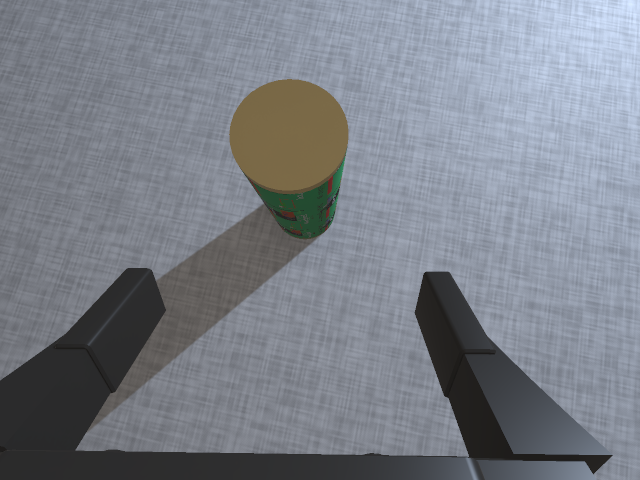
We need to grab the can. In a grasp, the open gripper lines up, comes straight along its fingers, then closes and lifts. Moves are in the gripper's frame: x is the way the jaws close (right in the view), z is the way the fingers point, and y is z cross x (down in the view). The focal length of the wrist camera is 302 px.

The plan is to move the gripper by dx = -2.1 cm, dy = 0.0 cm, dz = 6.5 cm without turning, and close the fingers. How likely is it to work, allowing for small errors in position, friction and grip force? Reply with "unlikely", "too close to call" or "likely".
unlikely
